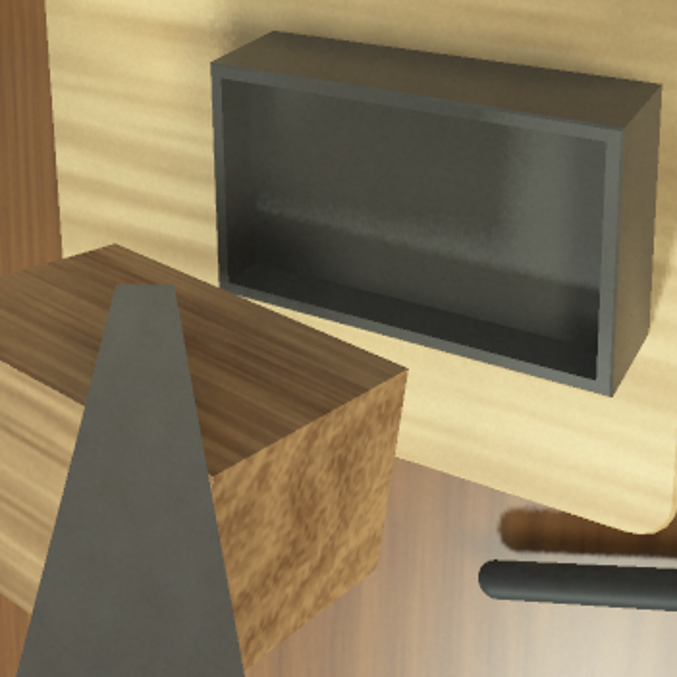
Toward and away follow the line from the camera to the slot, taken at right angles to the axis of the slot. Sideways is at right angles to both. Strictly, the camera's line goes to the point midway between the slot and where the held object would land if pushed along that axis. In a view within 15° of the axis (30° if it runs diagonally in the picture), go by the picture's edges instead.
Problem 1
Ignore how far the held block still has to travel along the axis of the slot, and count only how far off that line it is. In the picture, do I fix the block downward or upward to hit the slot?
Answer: Fix it upward in the picture.
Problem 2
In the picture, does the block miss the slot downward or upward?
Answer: It misses downward in the picture.
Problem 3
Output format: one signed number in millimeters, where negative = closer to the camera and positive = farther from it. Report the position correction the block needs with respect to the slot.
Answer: -32
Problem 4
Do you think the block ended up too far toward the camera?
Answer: No
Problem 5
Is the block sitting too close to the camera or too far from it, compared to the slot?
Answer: Too far
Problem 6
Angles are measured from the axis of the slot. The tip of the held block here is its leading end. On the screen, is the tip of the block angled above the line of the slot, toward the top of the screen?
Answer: No
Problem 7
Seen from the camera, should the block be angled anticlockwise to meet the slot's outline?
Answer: Yes
